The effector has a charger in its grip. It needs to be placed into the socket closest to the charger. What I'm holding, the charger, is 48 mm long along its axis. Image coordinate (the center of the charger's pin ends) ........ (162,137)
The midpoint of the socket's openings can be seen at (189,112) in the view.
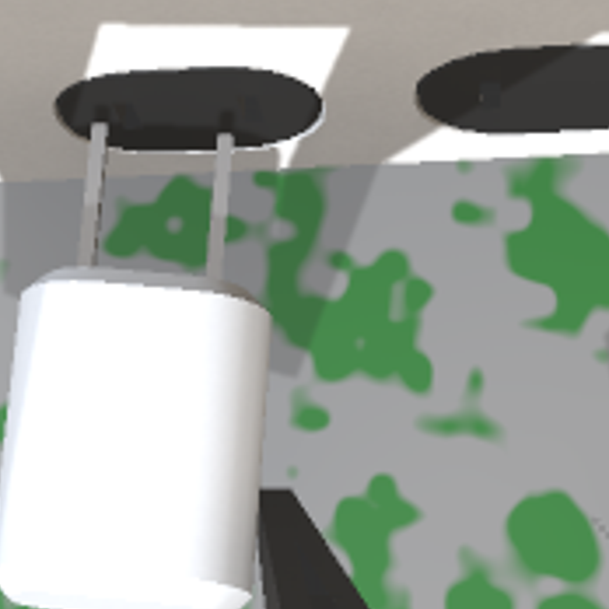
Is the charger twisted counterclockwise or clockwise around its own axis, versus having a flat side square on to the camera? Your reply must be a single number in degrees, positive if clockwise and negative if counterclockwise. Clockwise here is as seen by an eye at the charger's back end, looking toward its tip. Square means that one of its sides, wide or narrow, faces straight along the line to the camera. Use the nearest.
-1.0
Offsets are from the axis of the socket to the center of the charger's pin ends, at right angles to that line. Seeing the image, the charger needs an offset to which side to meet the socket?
The right
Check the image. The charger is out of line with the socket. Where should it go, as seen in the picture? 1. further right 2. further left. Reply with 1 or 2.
1
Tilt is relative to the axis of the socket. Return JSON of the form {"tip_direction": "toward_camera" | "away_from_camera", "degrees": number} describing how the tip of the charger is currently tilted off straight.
{"tip_direction": "toward_camera", "degrees": 1.8}
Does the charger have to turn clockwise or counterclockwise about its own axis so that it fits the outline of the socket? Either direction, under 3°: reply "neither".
Counterclockwise
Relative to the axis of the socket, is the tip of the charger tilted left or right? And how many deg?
Right, 4.1°
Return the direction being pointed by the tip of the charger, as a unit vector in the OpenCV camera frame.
[0.09, -0.94, 0.34]
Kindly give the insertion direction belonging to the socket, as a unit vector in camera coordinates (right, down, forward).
[0.02, -0.93, 0.37]
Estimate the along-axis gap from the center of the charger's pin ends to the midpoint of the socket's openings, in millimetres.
2.6 mm
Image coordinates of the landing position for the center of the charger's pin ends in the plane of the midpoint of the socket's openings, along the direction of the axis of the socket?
(162,114)
